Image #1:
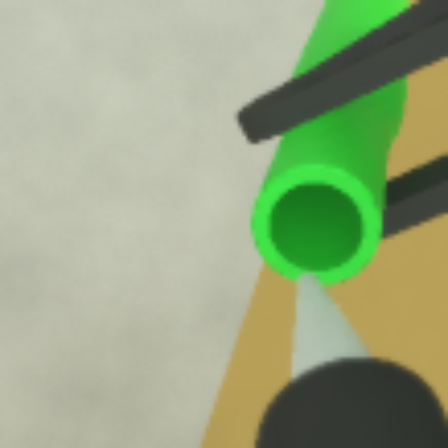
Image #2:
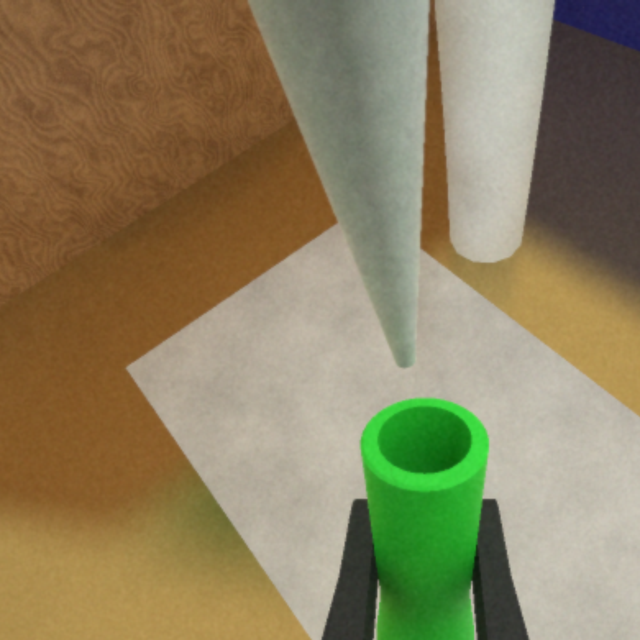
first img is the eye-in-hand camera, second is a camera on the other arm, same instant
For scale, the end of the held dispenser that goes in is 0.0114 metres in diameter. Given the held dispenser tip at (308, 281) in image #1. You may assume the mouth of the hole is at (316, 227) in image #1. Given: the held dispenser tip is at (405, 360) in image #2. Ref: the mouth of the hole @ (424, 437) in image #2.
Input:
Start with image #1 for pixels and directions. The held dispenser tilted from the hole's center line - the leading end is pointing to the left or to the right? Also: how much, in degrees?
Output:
left, 11 deg
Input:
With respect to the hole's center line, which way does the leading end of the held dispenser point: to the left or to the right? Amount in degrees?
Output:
left, 11 deg
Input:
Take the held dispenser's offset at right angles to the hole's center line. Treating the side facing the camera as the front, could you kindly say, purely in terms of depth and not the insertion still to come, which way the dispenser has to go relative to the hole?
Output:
Toward the front
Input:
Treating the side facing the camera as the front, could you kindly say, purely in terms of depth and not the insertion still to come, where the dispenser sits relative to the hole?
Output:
Behind it
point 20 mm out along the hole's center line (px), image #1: (300, 294)
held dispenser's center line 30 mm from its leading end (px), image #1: (344, 412)
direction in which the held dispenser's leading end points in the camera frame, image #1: [-0.20, -0.38, 0.90]
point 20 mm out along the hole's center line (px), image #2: (424, 292)
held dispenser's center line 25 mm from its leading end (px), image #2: (360, 106)
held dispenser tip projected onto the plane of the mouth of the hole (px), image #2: (408, 431)
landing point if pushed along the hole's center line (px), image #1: (316, 245)
